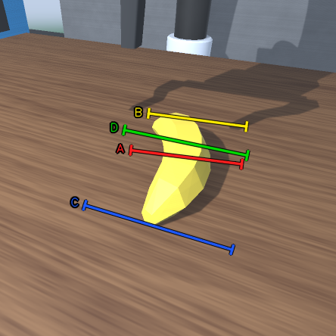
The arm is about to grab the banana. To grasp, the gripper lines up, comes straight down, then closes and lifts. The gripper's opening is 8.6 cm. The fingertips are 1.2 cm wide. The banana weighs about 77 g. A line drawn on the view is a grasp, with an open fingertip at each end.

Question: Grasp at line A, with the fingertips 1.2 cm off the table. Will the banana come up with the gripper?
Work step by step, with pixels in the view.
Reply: Open fingertips: (130, 150) and (241, 164)
Way in: clear.
The fingers overlap it by 1.9 cm from their tips.
Width at the pads: 3.5 cm
Once gripped, the pads press on it about 5° from head-on.
Weight: about 77 g
Center of mass: (179, 153), 0.6 cm horizontally from the middle of where it's gripped
The pads can hold that.
Answer: Yes.
